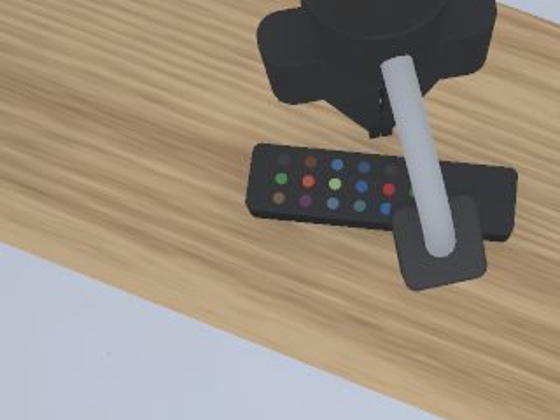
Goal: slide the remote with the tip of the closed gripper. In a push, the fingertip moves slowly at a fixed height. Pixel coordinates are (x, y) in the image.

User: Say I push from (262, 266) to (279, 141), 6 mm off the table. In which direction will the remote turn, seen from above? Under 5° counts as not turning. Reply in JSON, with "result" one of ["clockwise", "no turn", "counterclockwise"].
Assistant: {"result": "clockwise"}
